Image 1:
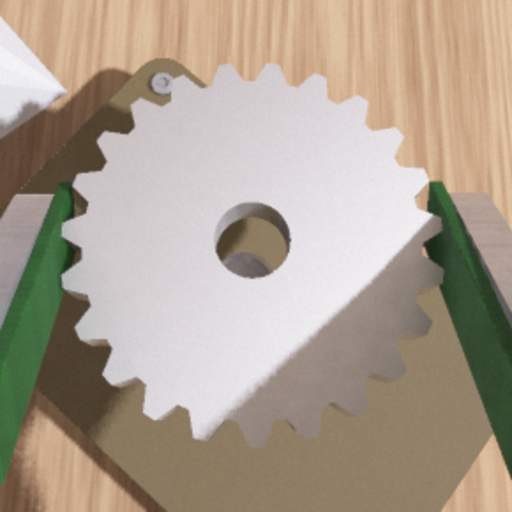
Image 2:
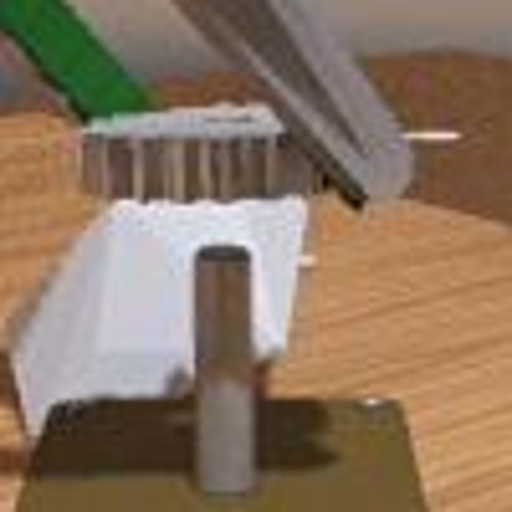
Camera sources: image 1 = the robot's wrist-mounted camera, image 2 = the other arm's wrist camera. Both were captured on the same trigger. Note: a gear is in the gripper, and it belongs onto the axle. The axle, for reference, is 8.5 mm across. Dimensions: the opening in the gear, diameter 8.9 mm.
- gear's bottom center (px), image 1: (251, 252)
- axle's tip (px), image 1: (245, 283)
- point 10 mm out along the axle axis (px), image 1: (252, 272)
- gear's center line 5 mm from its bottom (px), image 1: (252, 245)
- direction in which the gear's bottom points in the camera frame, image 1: [0.00, 0.36, 0.93]
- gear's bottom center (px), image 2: (236, 180)
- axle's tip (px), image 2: (222, 249)
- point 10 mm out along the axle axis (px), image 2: (222, 178)
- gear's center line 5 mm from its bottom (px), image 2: (234, 144)
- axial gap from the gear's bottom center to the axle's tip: 9.5 mm
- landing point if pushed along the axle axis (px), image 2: (236, 246)
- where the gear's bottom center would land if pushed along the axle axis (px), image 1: (245, 264)
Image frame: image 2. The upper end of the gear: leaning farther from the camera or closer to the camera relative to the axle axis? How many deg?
farther, 3.7°
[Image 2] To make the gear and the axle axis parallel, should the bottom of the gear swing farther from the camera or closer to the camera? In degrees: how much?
farther, 3.7°
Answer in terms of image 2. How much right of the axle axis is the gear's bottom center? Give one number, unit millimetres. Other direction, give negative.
1.9
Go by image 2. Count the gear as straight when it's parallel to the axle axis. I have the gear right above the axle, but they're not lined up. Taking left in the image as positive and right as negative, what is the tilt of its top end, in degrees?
2.3°
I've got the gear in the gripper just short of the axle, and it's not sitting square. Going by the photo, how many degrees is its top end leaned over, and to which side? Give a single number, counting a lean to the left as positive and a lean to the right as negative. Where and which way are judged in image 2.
2.3°
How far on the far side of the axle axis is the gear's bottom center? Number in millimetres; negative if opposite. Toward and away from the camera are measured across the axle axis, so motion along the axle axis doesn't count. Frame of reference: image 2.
1.7
